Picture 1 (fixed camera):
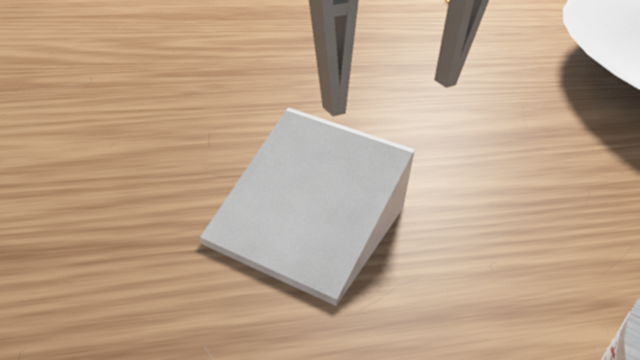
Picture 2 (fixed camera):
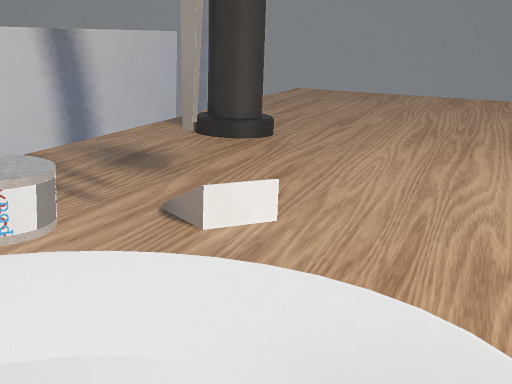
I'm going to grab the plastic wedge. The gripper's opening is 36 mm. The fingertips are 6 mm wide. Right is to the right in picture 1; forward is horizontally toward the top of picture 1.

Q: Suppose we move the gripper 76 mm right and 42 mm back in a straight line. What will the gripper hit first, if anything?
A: Nothing
